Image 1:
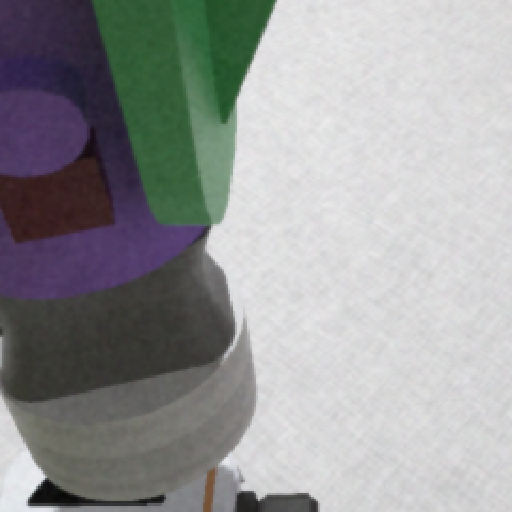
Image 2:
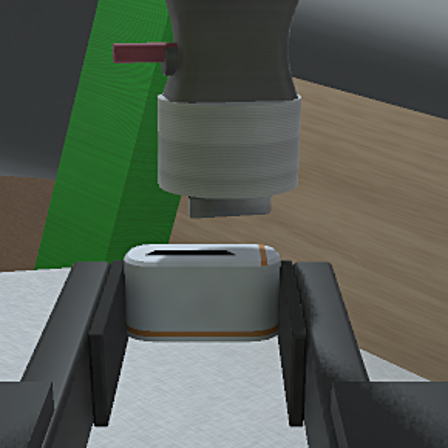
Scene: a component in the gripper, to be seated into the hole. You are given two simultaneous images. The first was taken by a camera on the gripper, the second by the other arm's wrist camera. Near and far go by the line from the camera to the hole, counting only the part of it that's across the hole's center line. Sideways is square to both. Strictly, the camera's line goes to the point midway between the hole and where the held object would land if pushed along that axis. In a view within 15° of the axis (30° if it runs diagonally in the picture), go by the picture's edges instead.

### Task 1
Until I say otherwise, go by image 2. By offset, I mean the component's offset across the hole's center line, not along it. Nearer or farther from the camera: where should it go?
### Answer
nearer

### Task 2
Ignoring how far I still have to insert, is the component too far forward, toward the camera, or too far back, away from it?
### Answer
It's too far back.

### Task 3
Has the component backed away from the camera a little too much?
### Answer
Yes

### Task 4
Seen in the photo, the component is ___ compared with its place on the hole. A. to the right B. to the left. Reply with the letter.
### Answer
A

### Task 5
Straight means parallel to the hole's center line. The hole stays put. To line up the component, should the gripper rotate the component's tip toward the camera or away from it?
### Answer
Rotate the tip 4° toward the camera.

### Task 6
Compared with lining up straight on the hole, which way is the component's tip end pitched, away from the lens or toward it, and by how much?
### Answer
Away from the lens, 4°

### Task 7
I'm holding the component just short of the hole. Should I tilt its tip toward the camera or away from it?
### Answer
Toward the camera.
